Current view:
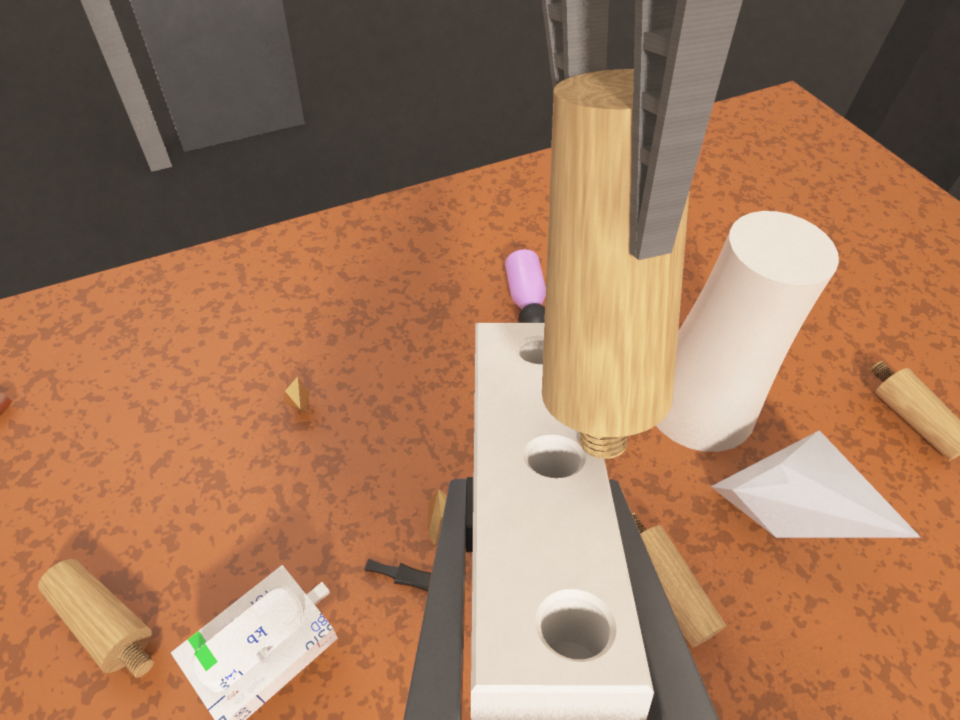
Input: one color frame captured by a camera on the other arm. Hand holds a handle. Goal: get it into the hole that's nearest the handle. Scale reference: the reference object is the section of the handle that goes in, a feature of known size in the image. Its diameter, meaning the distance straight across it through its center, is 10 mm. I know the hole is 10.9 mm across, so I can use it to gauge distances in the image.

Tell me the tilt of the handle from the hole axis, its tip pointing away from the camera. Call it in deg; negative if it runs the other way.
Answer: 2
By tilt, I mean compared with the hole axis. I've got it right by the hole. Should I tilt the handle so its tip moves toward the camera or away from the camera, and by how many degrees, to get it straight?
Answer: Tip toward the camera, 2°
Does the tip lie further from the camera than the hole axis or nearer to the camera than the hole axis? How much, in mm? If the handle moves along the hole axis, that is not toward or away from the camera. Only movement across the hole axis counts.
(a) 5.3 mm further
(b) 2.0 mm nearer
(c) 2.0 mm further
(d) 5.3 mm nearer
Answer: a
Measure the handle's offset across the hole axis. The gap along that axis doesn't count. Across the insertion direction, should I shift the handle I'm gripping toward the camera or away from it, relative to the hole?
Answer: I should shift it toward the camera.
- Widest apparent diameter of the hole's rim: 54 px
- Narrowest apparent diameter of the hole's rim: 37 px
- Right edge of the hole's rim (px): [581, 459]
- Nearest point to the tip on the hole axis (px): [554, 453]
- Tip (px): [603, 442]
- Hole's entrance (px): [554, 455]
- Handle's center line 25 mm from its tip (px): [609, 345]
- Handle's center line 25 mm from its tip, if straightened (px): [617, 343]
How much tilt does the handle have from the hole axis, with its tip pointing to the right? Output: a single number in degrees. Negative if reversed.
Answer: 4
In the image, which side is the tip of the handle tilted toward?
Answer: Right
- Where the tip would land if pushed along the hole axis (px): [602, 444]
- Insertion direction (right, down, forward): [0.00, 0.81, 0.58]
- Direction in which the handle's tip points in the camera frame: [0.07, 0.80, 0.60]
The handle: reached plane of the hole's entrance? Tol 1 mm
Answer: Yes
